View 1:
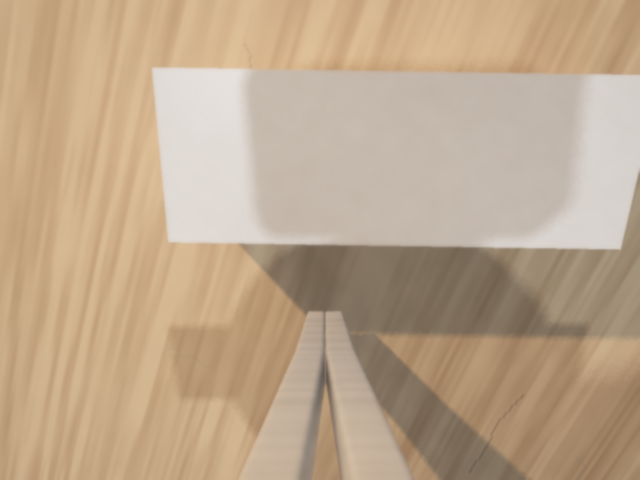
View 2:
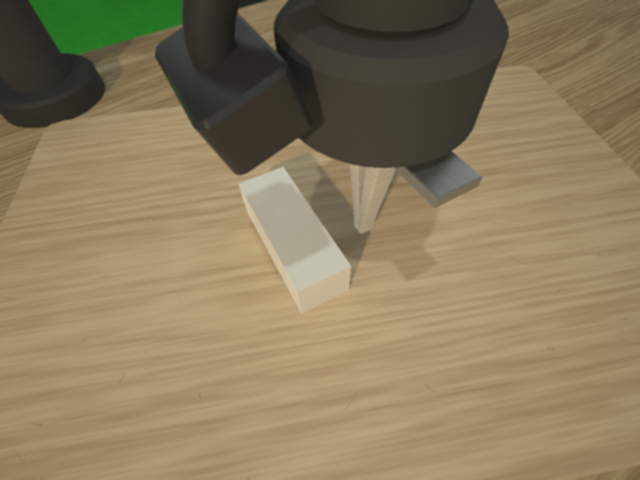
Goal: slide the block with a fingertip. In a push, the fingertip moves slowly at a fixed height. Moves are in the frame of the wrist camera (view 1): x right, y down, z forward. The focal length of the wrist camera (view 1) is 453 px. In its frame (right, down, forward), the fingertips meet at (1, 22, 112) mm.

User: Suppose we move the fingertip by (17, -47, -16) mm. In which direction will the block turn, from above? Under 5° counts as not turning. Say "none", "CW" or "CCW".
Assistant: none
